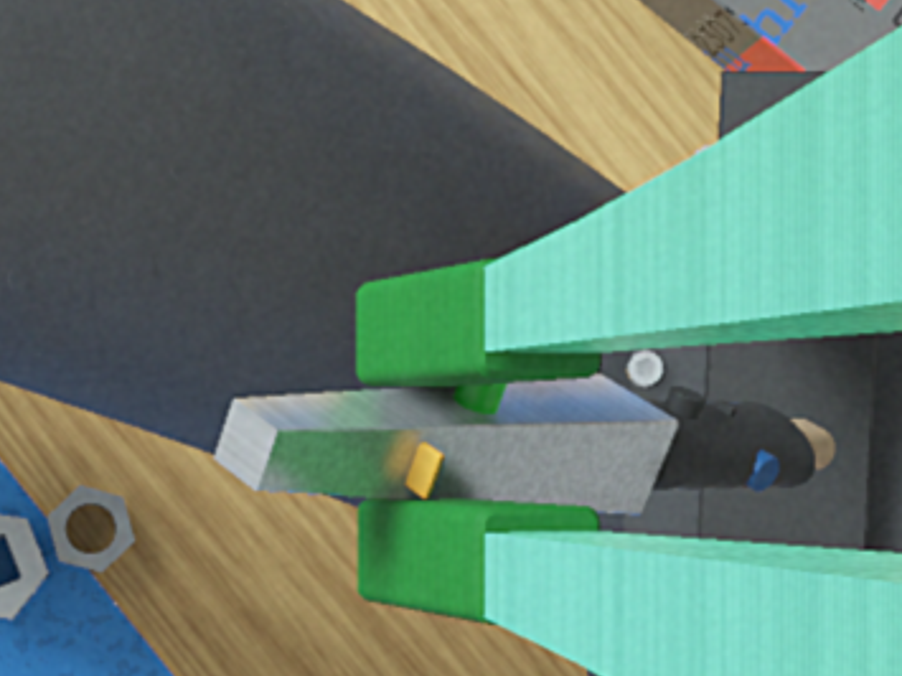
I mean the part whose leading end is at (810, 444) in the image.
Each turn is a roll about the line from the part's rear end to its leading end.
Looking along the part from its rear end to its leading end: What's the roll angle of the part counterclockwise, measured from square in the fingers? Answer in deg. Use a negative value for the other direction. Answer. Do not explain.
-27
